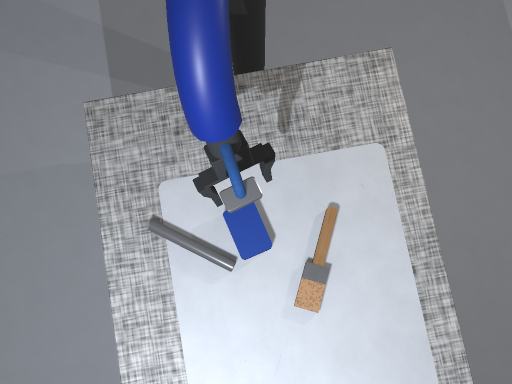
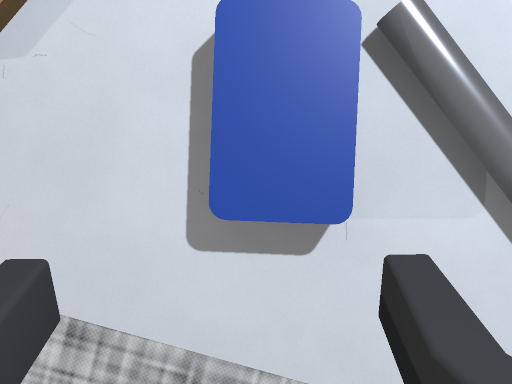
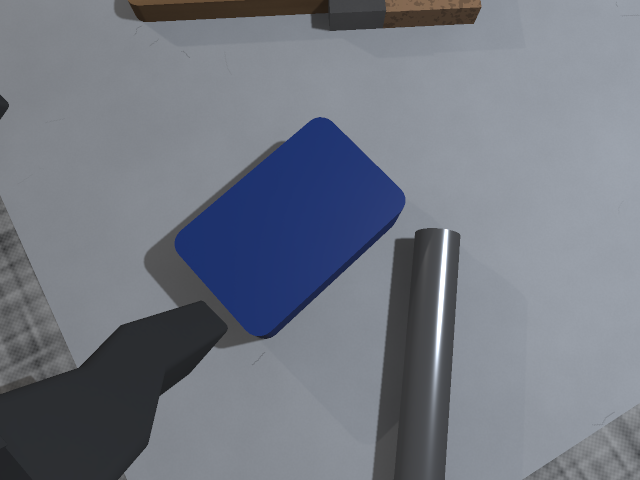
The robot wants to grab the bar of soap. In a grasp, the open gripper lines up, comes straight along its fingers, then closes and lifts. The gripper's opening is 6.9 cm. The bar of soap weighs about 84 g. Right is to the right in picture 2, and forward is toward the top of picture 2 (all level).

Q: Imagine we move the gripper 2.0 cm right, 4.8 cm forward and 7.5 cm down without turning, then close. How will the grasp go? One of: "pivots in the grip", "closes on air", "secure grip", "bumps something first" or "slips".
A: secure grip

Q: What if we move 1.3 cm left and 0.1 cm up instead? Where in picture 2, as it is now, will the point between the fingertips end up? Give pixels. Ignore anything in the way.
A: (155, 290)

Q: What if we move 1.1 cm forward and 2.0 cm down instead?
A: (224, 228)

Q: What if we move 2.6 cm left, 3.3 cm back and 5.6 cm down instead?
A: (156, 345)

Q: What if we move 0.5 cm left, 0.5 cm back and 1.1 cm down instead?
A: (202, 298)
